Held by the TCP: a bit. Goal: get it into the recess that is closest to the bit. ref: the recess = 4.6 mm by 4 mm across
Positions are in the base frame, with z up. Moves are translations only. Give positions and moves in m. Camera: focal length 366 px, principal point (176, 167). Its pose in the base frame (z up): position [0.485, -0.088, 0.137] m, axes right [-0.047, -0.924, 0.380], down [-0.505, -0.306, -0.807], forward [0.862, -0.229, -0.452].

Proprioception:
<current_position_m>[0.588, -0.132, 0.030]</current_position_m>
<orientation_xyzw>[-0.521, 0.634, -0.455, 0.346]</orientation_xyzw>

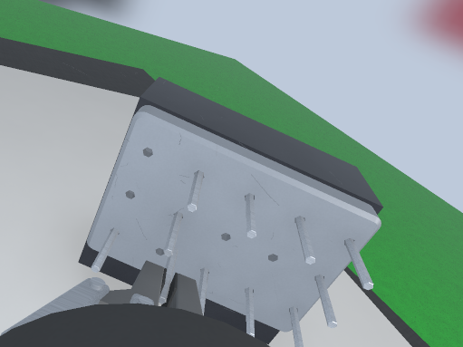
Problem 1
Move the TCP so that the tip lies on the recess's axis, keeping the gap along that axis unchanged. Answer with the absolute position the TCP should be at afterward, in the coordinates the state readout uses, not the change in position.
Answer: [0.589, -0.127, 0.021]
